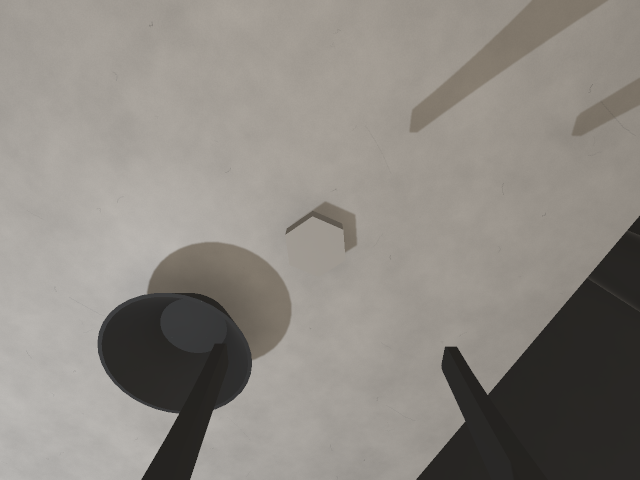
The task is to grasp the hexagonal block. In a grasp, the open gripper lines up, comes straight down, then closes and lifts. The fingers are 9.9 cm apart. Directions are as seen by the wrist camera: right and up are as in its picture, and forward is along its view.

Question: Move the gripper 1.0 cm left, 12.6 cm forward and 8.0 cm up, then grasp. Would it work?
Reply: No

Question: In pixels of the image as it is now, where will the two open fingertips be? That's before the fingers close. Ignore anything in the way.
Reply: (257, 206) and (375, 208)

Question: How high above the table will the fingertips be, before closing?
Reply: 0.4 cm

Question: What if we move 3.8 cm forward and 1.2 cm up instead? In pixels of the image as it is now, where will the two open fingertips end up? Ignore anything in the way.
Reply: (245, 310) and (418, 312)

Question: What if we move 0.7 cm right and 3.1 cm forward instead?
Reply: (255, 334) and (435, 336)

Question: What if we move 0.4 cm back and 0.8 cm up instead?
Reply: (224, 337) and (446, 340)

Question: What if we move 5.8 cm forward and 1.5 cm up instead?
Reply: (253, 297) and (409, 300)

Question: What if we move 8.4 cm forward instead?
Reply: (260, 312) and (399, 314)

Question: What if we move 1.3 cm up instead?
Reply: (227, 325) and (443, 328)

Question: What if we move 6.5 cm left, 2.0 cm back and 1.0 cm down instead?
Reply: (49, 396) and (299, 399)

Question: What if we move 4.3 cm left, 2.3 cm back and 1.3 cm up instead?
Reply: (99, 340) and (354, 344)
